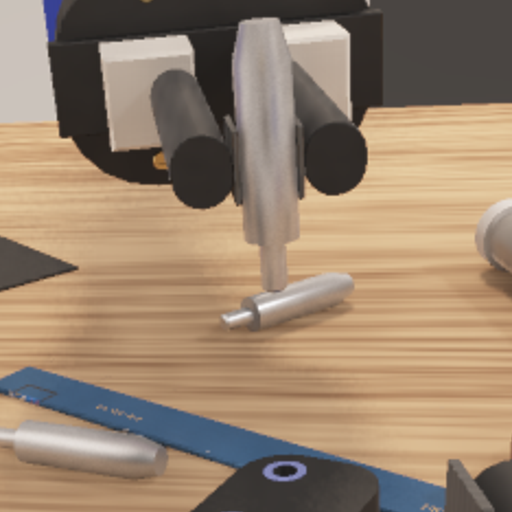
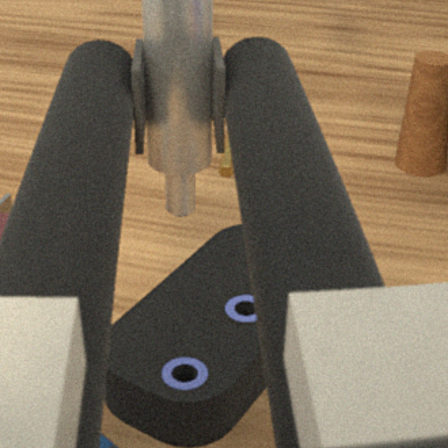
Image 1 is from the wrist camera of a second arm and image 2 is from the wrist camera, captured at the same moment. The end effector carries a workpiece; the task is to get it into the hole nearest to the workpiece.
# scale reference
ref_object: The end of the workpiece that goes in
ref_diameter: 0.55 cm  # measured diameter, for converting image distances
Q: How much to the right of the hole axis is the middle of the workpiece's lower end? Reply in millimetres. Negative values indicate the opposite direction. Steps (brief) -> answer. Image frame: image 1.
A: Tip at (275, 289), hole at (284, 471)
Gap along the axis ≈ 42.2 mm
Pushed straight in, it lands at (284, 471)
Its miss has a component of 0.0 px to the right
Scale that way ≈ 4.43 px/mm
Offset = 0.0 / 4.43 = 0.0 mm
So: 0.0
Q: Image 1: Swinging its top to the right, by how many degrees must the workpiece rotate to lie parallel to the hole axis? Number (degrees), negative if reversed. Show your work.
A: Tip at (275, 289)
50 mm back along its center line: (259, 31)
If it were straight, that would be at (261, 31)
The difference has a component of 1.3 px to the left
At about 5.33 px/mm, that's 1.3 / 5.33 = 0.2 mm
Its top leans asin(0.2 / 50) = 0° that way
So: 0
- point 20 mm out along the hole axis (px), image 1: (280, 388)
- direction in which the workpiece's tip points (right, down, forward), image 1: [0.08, 0.86, 0.50]
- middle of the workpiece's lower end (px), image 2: (180, 211)
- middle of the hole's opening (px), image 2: (184, 373)
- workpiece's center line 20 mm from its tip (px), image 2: (179, 113)
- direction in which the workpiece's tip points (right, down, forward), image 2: [0.01, 0.92, 0.40]
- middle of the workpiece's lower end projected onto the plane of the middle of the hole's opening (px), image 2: (184, 373)
